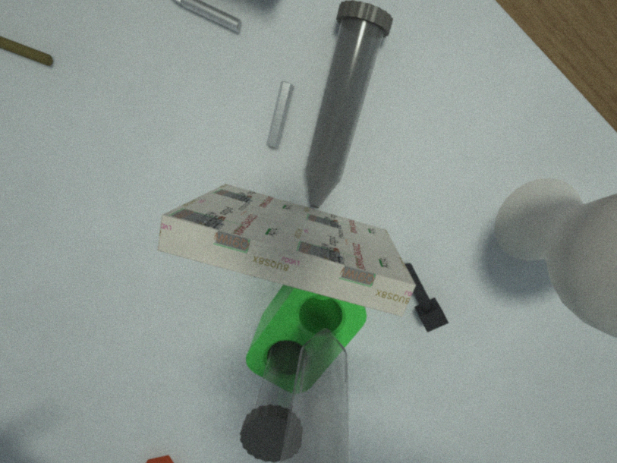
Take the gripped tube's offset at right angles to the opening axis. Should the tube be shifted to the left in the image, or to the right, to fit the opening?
It should be shifted to the left.
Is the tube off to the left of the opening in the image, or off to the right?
It's off to the right.
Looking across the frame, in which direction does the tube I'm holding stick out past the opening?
To the right.
